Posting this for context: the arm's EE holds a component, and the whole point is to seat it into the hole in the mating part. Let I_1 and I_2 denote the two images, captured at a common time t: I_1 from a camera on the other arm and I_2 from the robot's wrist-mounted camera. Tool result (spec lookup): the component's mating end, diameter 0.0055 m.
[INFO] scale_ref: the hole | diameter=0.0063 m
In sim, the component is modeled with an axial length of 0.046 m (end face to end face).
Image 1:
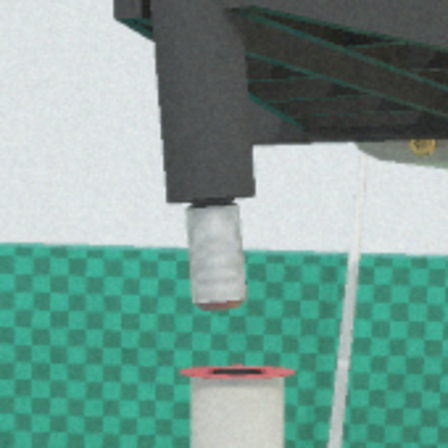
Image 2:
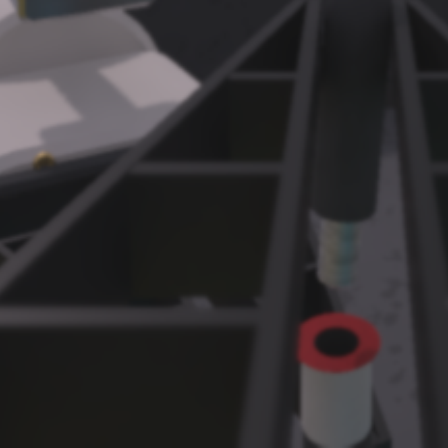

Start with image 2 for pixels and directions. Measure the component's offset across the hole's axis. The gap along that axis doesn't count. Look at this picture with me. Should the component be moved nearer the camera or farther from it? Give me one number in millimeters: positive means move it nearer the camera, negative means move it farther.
+3.5 mm
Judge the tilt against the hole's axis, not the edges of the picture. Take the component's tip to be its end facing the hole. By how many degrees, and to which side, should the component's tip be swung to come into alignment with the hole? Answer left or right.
4 degrees, right
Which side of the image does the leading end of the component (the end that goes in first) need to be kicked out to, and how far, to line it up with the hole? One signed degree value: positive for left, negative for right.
-4°
